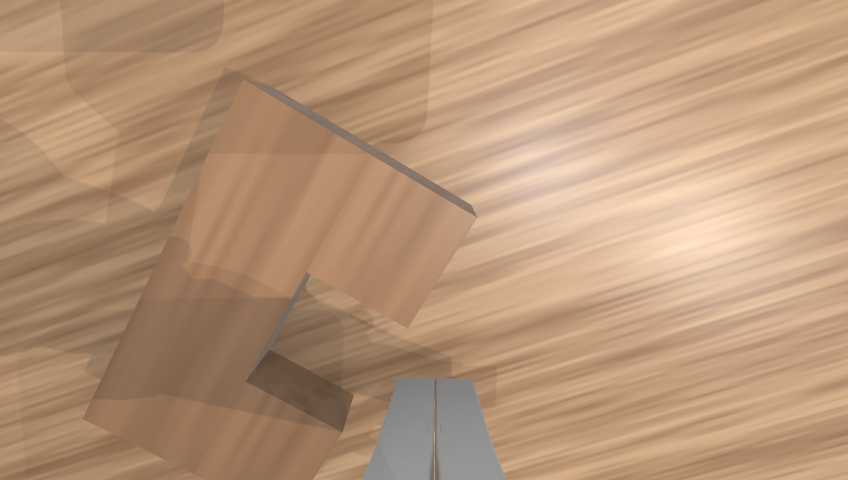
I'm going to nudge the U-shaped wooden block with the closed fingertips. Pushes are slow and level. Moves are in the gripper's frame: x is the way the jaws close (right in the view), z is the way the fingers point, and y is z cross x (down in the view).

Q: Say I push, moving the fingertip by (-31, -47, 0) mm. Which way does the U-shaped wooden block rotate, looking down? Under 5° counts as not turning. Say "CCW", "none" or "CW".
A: CCW
